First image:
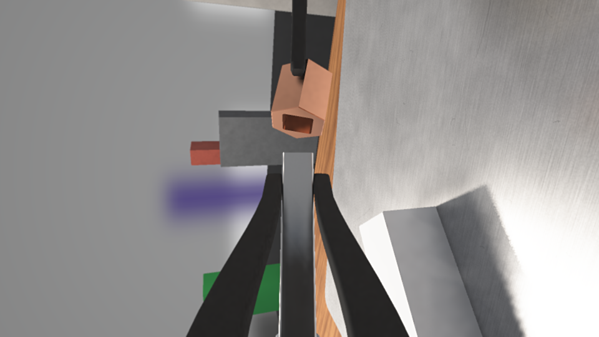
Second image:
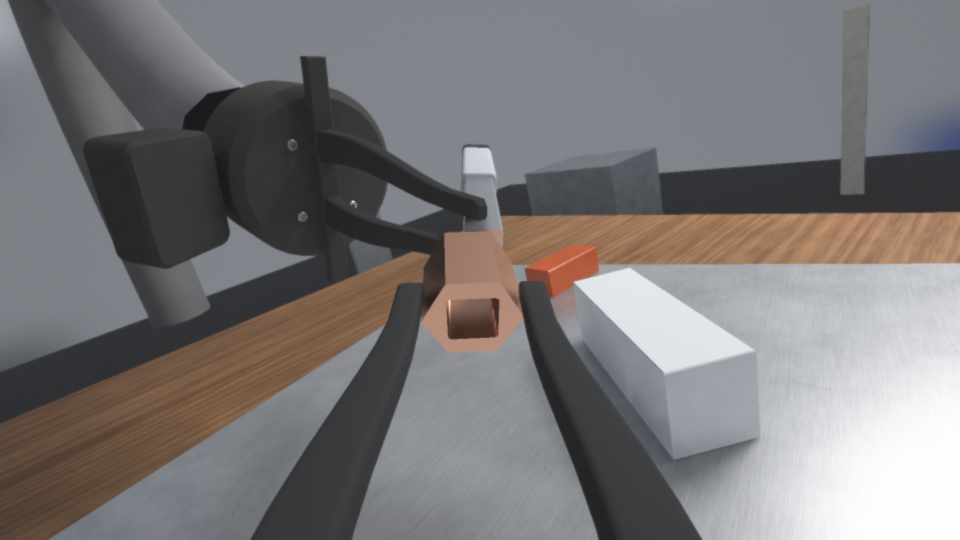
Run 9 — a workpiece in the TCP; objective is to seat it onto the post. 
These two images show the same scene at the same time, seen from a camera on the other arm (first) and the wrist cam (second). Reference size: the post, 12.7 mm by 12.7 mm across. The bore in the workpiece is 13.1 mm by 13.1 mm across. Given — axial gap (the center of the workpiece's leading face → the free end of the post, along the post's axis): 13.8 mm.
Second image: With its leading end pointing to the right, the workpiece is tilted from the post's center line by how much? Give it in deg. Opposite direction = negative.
-3
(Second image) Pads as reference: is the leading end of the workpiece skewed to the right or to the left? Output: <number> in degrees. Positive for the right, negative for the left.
-3
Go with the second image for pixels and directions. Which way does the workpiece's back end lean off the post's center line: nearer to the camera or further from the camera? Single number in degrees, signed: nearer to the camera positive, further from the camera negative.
-10
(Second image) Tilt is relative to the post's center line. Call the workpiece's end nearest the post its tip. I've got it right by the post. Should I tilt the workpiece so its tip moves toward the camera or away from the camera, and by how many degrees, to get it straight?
Tip away from the camera, 10°
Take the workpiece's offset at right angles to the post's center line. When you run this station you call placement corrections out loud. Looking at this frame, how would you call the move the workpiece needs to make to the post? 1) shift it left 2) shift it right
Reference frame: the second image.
2
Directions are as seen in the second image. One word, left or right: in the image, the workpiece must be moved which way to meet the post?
right
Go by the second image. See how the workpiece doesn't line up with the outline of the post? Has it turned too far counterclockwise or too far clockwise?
counterclockwise
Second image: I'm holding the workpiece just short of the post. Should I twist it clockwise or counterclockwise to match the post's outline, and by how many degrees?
Clockwise, 2 degrees.
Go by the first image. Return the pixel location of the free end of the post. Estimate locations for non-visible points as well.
[297, 158]
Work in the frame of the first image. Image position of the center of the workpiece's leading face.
[297, 124]
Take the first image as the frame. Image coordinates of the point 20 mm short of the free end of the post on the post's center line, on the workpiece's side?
[297, 117]
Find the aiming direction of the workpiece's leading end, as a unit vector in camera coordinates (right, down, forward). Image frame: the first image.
[-0.17, 0.91, -0.38]
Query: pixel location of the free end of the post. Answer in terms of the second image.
[482, 247]
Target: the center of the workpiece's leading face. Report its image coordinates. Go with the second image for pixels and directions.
[468, 264]
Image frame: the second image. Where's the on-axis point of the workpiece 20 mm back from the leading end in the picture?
[472, 307]
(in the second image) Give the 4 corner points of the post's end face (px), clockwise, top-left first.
[463, 228], [503, 229], [501, 265], [463, 265]
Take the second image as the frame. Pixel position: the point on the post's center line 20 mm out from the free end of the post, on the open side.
[485, 274]
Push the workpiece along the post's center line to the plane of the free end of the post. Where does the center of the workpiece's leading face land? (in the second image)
[468, 247]
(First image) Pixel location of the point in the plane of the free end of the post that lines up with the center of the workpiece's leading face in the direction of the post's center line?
[297, 153]
